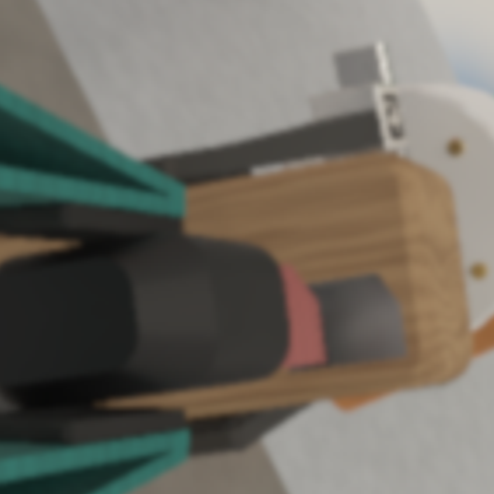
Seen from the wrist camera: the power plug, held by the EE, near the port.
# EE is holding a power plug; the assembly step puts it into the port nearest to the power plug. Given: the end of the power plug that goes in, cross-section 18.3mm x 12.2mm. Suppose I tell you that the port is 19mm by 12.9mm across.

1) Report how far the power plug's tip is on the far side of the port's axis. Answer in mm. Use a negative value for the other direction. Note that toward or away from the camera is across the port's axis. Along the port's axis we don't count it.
0.3
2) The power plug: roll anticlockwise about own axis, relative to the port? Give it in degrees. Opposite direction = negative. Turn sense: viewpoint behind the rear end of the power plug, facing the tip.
0
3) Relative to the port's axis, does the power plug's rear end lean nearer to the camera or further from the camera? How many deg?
0 degrees
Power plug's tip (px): x=251, y=322
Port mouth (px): x=341, y=322
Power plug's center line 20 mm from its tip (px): x=161, y=322
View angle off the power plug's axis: 27 degrees
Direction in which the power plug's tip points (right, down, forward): [0.23, -0.03, 0.97]
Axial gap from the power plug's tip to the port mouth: 27.9 mm
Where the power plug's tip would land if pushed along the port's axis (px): x=339, y=321
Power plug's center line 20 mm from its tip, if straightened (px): x=161, y=322
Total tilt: 0 degrees
